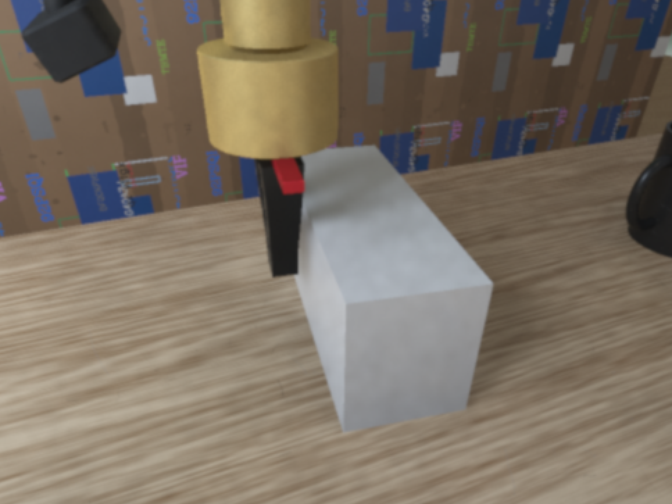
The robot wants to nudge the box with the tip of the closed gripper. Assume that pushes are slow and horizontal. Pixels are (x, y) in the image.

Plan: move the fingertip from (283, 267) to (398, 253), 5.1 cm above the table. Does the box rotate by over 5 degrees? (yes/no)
no
